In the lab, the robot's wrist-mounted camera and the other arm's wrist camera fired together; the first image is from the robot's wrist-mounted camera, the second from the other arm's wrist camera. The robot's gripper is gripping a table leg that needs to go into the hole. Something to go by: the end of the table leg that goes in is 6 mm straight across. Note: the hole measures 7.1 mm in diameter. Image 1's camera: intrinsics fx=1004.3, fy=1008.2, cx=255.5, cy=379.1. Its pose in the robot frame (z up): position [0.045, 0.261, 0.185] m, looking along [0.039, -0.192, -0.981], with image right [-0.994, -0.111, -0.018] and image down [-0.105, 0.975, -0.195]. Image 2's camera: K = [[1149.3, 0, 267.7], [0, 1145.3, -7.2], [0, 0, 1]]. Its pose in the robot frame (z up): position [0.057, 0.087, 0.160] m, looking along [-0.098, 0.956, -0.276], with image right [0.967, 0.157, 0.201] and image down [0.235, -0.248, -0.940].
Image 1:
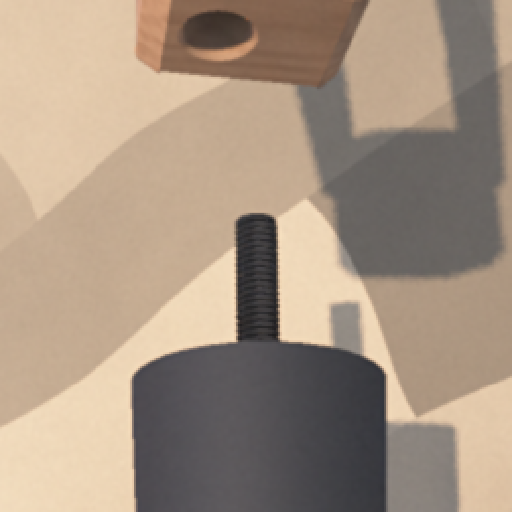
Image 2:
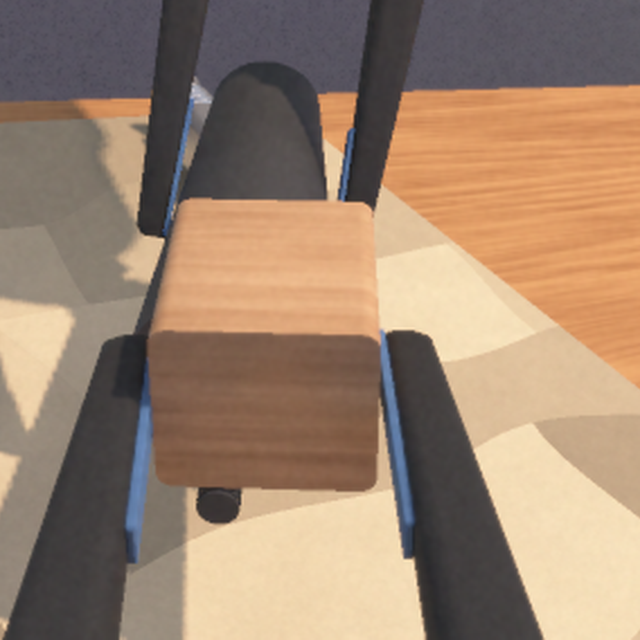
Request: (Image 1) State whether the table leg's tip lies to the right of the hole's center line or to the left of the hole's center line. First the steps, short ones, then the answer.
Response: Tip at (256, 222), hole at (218, 36)
Gap along the axis ≈ 0.2 mm
Pushed straight in, it lands at (256, 221)
Its miss has a component of 34.3 px to the right
Scale that way ≈ 8.41 px/mm
Offset = 34.3 / 8.41 = 4.1 mm
Answer: Right
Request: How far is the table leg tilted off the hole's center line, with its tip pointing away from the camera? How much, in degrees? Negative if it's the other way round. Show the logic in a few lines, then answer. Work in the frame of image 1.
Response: If it were straight, the table leg would be seen about 64° from end-on
It's seen about 63° from end-on
Its tail end leans 64 - 63 = 1° nearer to the camera, so its tip points further from the camera
Answer: 1
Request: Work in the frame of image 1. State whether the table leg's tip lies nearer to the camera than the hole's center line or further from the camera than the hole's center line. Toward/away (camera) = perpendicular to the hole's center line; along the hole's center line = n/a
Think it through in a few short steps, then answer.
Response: Image 1: tip at (256, 222), hole at (218, 36)
Image 2: tip at (217, 509), hole at (305, 262)
Let g be the gap along the axis, d the offset away from image 1's camera, and s the offset to the right in image 1
s ≈ 4.1 mm
In image 1 it looks 24.2 mm out along the axis: 0.8 g + 0.59 d - 0.01 s = 24.2
In image 2 it looks -32.0 mm out along the axis: 0.58 g - 0.8 d + 0.13 s = -32.0
Solving: g = 0.2 mm, d = 40.8 mm
Answer: Further
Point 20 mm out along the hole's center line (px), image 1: (219, 218)
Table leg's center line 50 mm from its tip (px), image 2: (245, 277)
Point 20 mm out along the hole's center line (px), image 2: (308, 173)
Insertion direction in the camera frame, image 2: [-0.05, 0.38, -0.92]
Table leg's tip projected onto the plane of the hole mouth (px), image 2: (217, 510)
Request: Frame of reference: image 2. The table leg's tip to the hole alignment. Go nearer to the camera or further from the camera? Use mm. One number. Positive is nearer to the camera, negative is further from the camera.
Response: 40.0
